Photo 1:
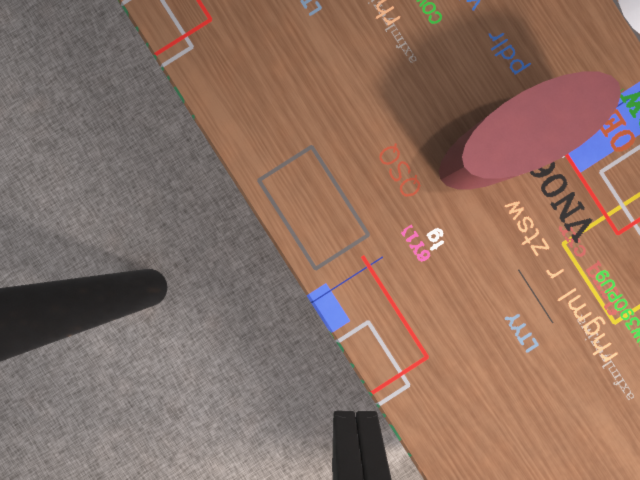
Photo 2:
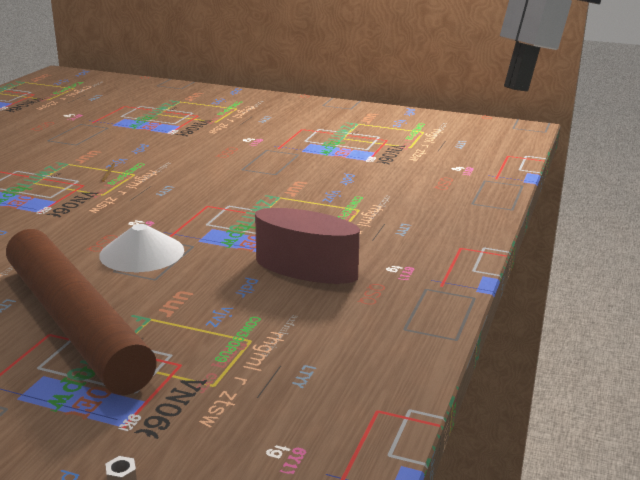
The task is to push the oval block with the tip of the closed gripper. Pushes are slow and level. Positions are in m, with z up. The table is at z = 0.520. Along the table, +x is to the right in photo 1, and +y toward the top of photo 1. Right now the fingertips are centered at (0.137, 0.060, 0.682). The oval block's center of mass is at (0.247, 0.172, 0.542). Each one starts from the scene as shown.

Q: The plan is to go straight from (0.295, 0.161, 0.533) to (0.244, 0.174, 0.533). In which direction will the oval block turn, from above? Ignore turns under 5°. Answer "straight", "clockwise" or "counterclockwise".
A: counterclockwise

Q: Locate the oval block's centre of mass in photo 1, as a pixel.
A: (522, 135)

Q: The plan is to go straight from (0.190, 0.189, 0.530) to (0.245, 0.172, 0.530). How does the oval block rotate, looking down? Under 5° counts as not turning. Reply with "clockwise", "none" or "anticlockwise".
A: anticlockwise

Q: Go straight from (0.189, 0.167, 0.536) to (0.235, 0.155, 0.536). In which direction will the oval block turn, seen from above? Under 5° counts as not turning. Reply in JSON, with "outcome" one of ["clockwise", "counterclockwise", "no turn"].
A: {"outcome": "counterclockwise"}

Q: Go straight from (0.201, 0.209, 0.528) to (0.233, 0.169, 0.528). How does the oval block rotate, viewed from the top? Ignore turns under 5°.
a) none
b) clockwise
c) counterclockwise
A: c
